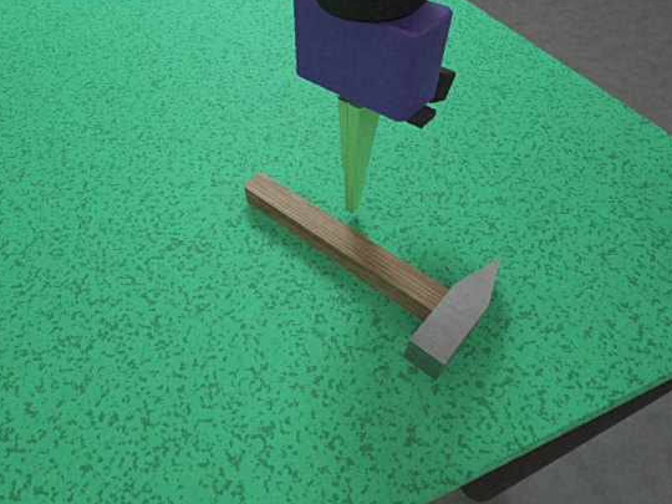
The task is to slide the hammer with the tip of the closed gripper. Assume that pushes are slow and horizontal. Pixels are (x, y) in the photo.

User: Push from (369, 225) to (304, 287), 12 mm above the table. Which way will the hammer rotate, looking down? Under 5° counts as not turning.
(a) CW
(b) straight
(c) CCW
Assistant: c
